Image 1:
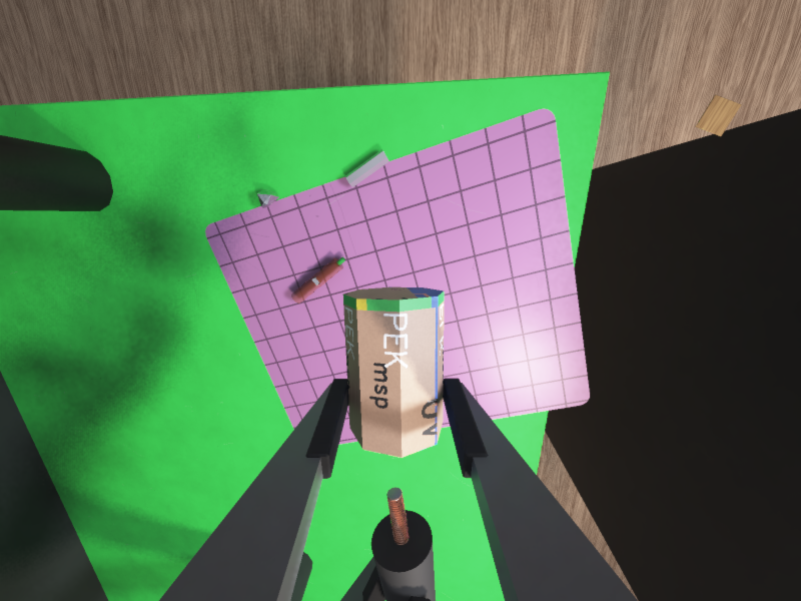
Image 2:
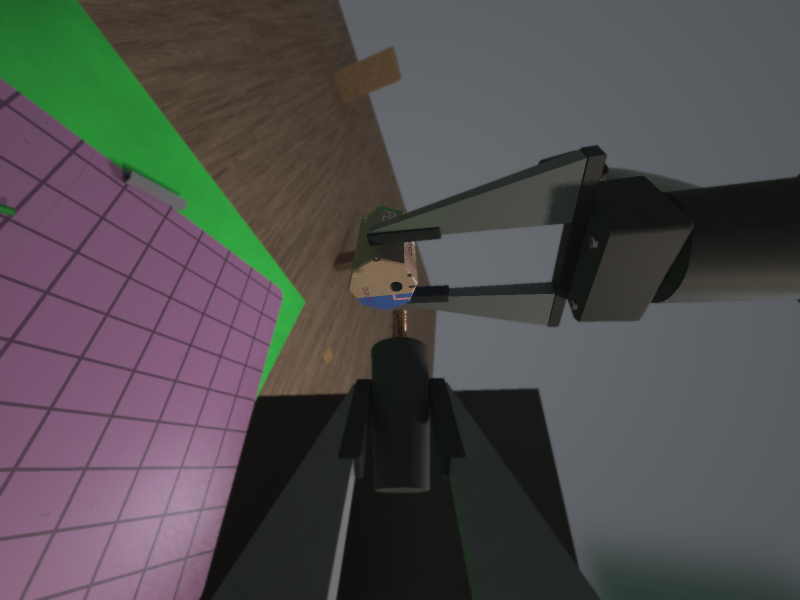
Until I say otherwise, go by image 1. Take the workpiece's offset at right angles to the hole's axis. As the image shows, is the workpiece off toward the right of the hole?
No
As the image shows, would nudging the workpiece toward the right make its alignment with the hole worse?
No
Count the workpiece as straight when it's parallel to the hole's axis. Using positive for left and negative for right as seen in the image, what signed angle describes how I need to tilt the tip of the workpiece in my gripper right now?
-7°
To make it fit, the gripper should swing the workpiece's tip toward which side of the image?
Right
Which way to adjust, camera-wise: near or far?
Far.
